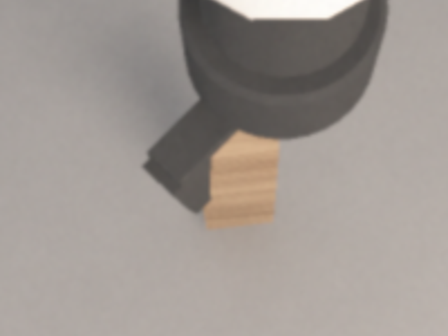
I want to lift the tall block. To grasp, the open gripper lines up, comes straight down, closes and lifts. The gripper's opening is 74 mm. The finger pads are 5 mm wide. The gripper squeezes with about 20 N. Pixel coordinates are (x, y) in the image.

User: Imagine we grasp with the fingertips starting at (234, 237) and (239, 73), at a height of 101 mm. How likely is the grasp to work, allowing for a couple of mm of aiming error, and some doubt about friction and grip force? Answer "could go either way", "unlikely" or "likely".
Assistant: likely
